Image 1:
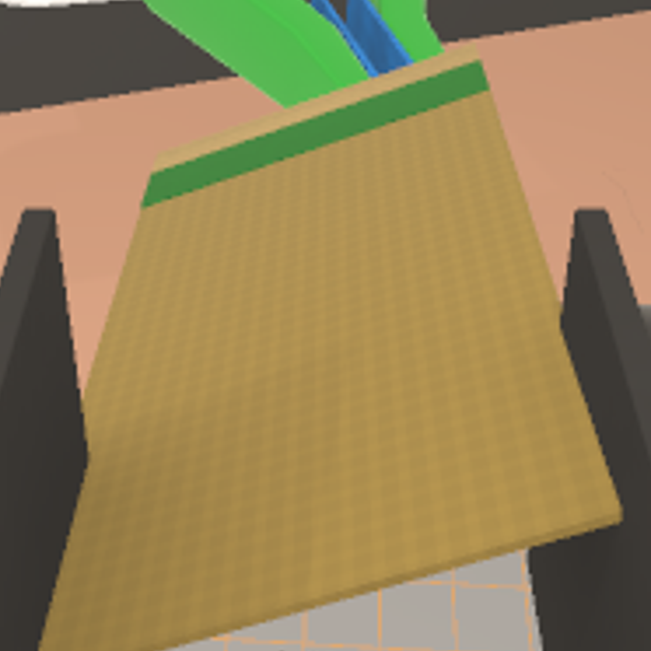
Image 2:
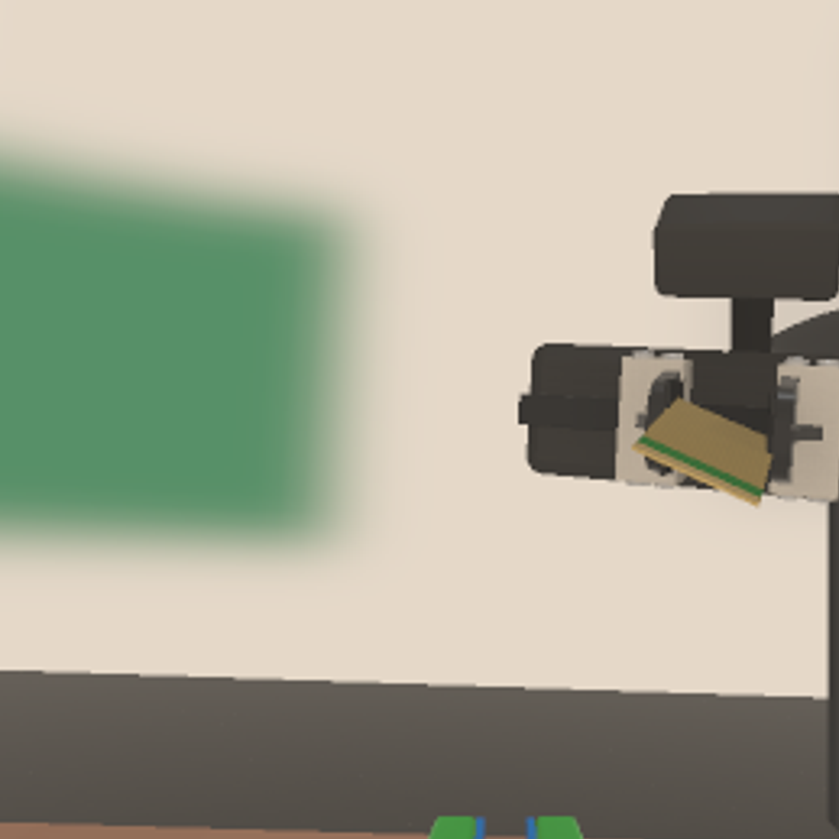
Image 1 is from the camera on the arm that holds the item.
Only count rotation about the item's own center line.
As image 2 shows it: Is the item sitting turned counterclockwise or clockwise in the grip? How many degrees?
20.6 degrees clockwise
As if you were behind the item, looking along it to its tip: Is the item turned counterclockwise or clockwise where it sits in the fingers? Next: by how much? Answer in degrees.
20.6 degrees counterclockwise
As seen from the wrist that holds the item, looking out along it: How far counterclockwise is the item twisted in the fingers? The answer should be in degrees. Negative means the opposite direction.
20.6
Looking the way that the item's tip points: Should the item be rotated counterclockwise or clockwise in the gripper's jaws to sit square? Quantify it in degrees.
20.6 degrees clockwise
